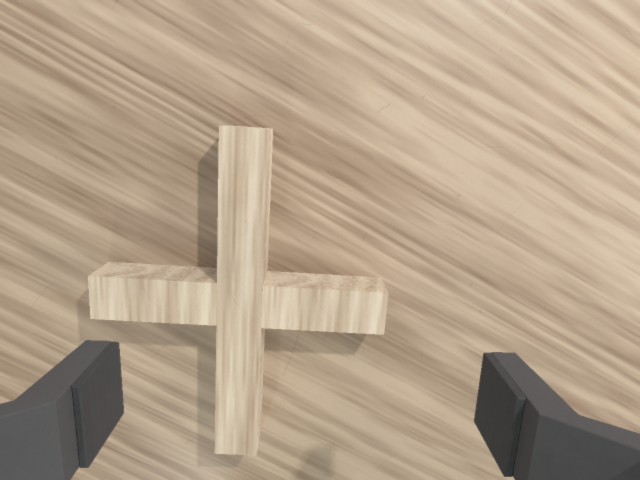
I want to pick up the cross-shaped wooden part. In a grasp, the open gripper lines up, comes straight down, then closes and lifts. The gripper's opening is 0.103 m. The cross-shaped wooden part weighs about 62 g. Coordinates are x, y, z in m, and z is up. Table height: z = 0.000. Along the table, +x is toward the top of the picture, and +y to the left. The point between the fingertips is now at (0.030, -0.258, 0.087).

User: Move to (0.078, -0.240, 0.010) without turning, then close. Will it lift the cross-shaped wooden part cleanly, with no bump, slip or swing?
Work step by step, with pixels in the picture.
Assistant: Open fingertips: (141, 178) and (384, 187)
Their height above the table: 0.010 m
Way in: clear.
The fingers overlap it by 0.011 m from their tips.
Width at the pads: 0.021 m
Once gripped, the pads press on it head-on.
Weight: about 62 g
Center of mass: (242, 297), 0.052 m horizontally from the middle of where it's gripped
The pads can hold that.
Answer: Yes.

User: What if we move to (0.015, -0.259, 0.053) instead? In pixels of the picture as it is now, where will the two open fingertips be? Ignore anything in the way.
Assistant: (167, 364) and (446, 371)

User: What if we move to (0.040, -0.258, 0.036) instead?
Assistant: (171, 283) and (434, 291)

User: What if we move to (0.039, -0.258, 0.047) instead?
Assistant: (162, 296) and (442, 305)

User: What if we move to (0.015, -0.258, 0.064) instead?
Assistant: (153, 381) and (451, 389)

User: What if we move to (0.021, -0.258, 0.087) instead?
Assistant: (125, 403) and (475, 412)

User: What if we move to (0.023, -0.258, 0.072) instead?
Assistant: (143, 371) and (459, 380)
